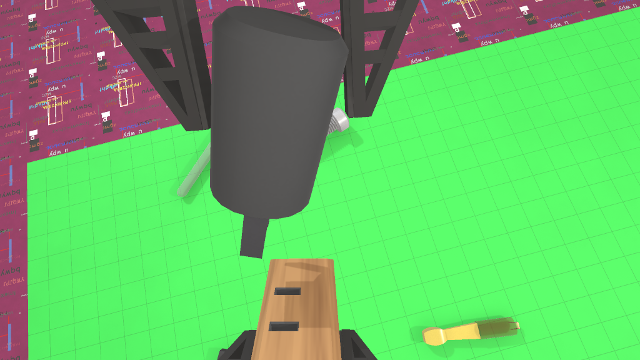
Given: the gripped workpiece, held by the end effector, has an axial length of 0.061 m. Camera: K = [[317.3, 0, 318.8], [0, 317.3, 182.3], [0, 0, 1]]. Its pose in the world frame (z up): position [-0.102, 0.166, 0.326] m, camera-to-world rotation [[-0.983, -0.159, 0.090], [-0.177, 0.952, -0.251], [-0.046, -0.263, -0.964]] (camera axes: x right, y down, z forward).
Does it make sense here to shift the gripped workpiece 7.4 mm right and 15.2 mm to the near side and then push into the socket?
Not yet. Tilt the gripped workpiece's tail end 10 degrees left and 14 degrees to the far side, pivoting on its tip. Then make that move, and push it straight in.
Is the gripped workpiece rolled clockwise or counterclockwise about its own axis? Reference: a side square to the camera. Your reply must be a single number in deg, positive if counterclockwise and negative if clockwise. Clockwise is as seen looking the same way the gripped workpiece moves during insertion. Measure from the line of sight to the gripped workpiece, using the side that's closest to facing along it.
-4
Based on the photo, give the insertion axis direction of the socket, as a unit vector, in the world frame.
[-0.10, 0.75, -0.65]
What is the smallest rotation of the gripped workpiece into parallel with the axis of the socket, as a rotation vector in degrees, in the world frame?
[9, 10, 10]
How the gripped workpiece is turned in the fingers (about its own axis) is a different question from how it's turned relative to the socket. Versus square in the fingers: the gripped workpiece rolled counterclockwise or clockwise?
Clockwise
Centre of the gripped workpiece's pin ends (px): [254, 239]
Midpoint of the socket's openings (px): [285, 307]
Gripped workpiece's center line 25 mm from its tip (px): [264, 174]
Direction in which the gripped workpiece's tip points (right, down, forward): [-0.21, 0.78, 0.59]
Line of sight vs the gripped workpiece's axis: 42 degrees
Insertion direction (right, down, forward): [0.00, 0.90, 0.43]
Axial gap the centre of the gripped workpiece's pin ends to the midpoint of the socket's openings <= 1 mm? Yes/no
No
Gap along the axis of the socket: 13.8 mm
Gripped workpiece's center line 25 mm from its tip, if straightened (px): [247, 163]
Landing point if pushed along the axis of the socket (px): [258, 274]
